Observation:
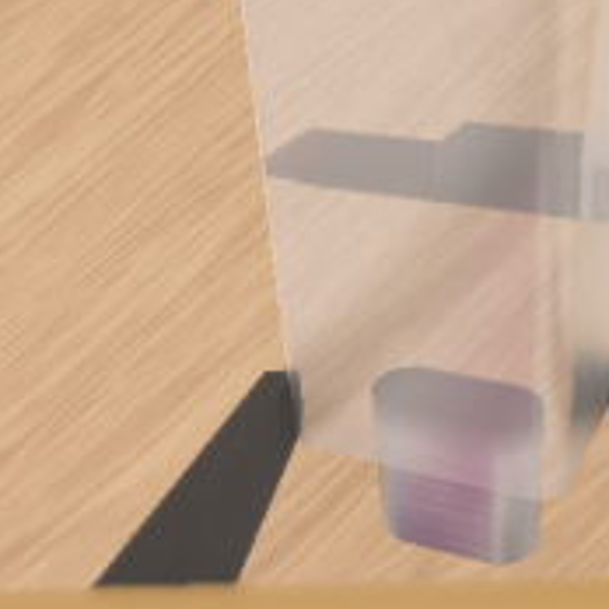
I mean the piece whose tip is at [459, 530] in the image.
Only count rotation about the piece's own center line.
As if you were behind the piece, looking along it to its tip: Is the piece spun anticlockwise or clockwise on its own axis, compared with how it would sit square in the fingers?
Clockwise
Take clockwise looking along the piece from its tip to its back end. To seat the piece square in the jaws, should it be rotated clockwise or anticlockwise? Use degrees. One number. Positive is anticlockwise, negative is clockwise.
-23.0
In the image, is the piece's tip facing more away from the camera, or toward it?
Away
